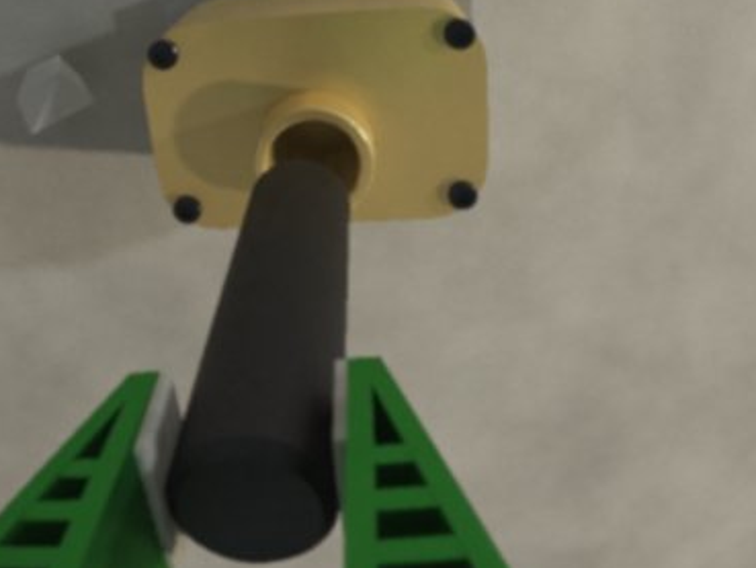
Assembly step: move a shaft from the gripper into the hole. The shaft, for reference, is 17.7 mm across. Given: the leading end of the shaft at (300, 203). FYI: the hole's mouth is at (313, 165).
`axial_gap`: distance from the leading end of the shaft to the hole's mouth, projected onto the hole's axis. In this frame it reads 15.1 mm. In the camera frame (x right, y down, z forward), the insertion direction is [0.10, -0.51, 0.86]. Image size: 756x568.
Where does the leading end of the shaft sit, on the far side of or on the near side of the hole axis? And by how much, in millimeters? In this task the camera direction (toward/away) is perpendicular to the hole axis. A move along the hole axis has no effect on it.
Far side, 1.6 mm

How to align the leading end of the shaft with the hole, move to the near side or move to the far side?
Near side

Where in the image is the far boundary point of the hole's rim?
(307, 208)

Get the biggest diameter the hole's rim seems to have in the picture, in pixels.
94 px

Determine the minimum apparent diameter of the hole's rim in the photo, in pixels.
87 px

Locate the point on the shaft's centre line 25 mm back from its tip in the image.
(289, 269)

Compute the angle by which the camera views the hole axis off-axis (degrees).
21 degrees

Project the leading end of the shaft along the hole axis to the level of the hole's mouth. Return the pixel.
(305, 172)
